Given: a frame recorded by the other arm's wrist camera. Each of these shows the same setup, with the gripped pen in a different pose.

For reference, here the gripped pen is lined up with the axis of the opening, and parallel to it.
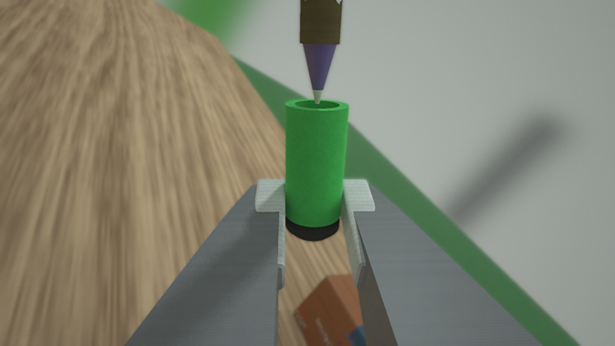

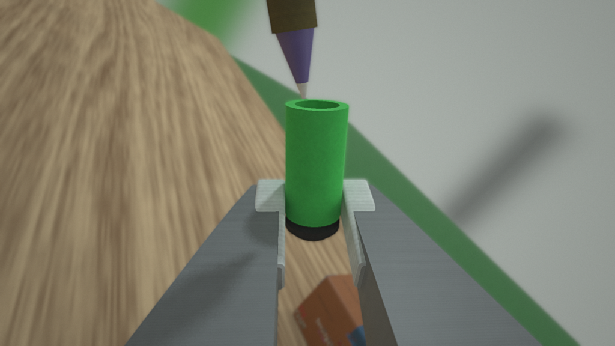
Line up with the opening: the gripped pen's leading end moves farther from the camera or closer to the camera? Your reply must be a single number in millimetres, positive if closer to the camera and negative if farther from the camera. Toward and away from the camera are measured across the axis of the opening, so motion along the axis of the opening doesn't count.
-7.5
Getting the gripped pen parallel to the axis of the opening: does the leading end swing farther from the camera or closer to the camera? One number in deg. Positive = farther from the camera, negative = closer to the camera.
-3
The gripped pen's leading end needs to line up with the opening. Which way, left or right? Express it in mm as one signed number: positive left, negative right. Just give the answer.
-2.7
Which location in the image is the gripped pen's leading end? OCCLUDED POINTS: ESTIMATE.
[304, 98]
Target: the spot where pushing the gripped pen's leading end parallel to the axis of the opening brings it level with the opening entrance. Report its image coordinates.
[304, 110]
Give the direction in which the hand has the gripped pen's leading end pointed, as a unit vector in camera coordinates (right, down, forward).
[0.14, 0.89, 0.43]
